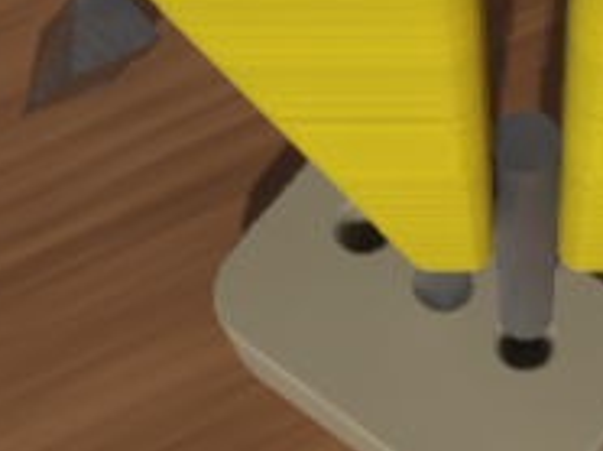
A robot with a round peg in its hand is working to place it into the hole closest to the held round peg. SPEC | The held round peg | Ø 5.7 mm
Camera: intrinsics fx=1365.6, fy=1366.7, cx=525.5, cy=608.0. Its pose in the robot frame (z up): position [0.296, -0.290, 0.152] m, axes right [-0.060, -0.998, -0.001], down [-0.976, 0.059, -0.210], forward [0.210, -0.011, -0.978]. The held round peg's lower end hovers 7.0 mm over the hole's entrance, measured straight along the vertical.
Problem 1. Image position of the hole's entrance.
(525, 341)

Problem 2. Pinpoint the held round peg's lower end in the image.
(526, 314)

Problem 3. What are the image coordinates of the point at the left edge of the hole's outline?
(499, 341)

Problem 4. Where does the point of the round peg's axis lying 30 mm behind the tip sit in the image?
(526, 165)

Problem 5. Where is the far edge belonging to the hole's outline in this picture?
(525, 316)

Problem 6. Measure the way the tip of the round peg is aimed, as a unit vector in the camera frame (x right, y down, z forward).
[0.00, 0.21, 0.98]

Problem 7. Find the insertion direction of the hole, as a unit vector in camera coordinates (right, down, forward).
[0.00, 0.21, 0.98]

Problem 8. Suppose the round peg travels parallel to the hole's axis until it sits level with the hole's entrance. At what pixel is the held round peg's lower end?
(526, 340)

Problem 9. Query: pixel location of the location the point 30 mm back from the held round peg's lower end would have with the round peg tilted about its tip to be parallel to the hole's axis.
(525, 164)

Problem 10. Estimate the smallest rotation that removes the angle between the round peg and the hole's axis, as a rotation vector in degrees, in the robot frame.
[0, 0, 0]

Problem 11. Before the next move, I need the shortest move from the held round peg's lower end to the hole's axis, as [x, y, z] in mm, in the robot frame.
[-0.1, 0.0, 0.0]

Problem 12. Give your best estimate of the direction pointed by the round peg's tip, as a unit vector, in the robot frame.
[0.00, 0.00, -1.00]
